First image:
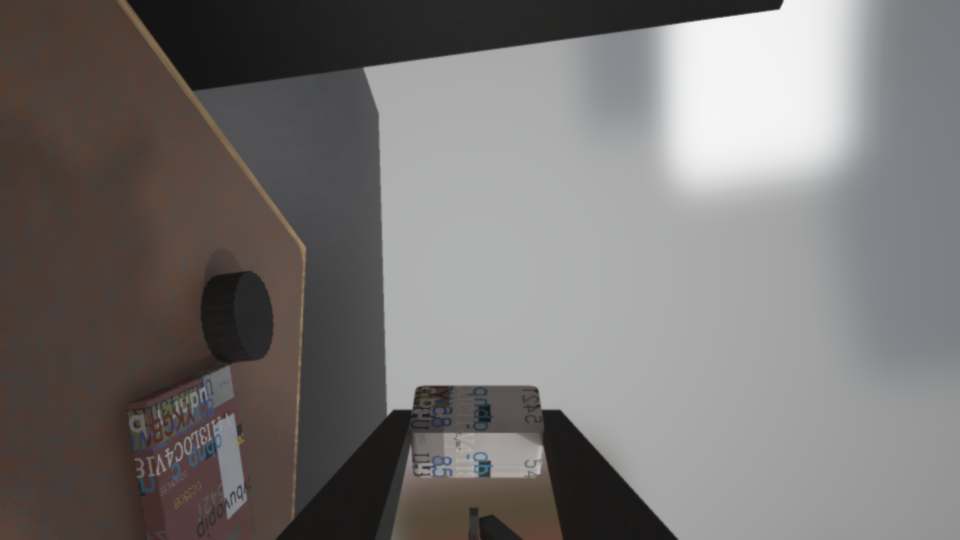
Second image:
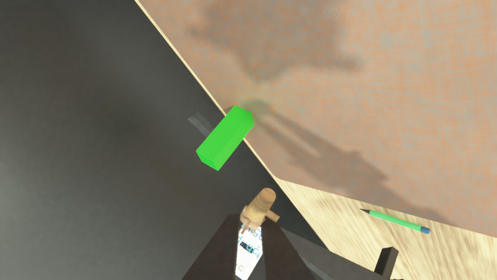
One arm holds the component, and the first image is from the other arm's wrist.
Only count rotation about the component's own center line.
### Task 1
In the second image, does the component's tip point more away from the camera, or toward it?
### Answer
Away

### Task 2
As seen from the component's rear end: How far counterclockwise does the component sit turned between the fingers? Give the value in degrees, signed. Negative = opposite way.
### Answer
-31
